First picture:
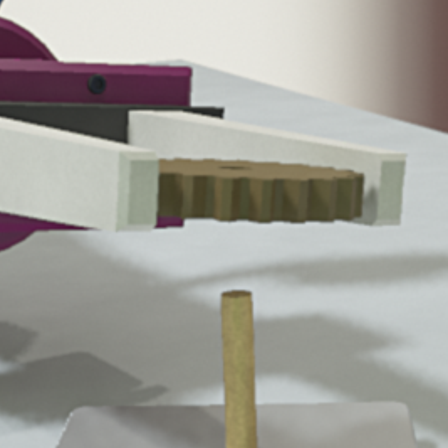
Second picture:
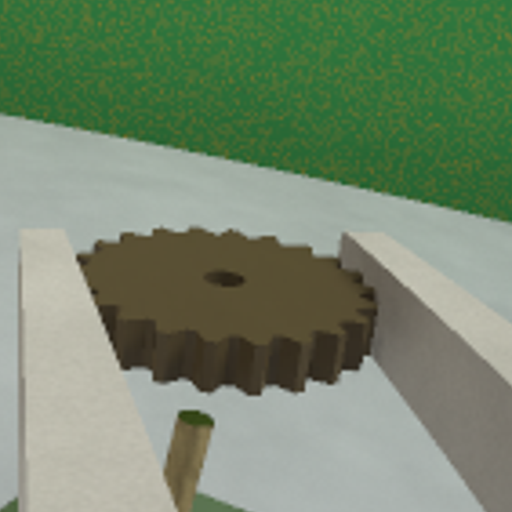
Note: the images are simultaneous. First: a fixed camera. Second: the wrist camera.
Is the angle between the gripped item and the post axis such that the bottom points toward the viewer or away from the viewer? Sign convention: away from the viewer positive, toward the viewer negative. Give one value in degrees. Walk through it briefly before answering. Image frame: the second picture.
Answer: If it were straight, the gripped item would be seen about 71° from end-on
It's seen about 67° from end-on
Its rear end leans 71 - 67 = 4° toward the viewer, so its bottom points away from the viewer
Answer: 4

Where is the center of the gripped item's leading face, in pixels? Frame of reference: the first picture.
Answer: (233, 208)

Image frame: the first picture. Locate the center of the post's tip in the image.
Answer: (236, 293)

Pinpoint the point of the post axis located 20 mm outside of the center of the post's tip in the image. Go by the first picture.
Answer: (232, 190)

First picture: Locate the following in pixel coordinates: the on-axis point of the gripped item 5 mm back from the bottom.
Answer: (234, 182)

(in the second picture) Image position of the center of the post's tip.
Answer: (196, 418)

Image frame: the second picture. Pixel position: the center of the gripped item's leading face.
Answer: (219, 324)

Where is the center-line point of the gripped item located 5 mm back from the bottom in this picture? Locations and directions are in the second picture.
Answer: (222, 294)

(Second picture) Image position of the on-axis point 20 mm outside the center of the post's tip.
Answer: (224, 302)

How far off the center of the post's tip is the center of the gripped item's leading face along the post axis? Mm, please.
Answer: 16.4 mm

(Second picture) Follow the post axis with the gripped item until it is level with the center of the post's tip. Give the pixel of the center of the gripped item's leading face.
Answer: (196, 418)

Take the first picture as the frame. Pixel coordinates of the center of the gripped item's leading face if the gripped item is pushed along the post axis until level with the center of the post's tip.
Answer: (236, 293)

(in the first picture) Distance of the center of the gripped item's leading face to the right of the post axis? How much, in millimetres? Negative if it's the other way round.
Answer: -0.1

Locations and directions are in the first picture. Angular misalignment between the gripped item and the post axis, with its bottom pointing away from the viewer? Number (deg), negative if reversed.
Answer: -5

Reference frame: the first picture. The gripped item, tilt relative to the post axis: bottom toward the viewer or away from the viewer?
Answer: toward
